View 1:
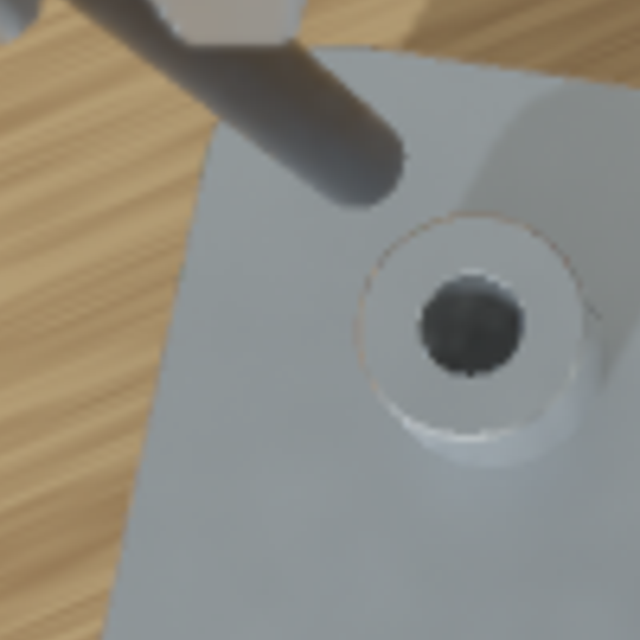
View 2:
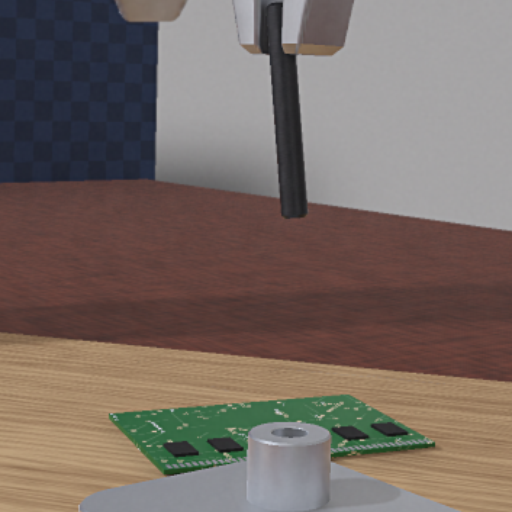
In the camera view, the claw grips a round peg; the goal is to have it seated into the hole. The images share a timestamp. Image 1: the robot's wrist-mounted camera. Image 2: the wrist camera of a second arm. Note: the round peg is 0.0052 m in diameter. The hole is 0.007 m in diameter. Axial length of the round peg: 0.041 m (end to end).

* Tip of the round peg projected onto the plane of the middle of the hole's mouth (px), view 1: (465, 317)
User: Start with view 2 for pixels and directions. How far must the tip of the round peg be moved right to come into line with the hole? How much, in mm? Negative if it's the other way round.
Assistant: 0.0
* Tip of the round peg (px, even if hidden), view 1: (361, 164)
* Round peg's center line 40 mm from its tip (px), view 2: (279, 11)
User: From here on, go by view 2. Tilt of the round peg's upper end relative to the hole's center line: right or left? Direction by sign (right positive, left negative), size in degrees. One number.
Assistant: -6
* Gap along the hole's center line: 41.0 mm
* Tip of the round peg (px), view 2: (294, 218)
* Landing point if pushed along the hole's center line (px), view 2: (289, 431)
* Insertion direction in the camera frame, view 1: [0.00, 0.22, 0.98]
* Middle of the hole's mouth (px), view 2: (289, 432)
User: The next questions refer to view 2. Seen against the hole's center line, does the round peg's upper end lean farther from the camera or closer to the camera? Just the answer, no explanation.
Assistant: Farther
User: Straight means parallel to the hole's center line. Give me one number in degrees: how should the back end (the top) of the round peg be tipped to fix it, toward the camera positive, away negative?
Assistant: +5°
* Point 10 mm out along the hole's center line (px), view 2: (290, 380)
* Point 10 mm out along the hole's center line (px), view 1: (450, 294)
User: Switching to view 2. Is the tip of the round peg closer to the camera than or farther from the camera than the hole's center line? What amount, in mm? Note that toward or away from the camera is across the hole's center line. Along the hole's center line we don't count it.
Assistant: Farther, 0.6 mm
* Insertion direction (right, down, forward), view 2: [-0.02, 1.00, 0.02]
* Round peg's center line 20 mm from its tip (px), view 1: (228, 54)
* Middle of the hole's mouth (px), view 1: (471, 324)
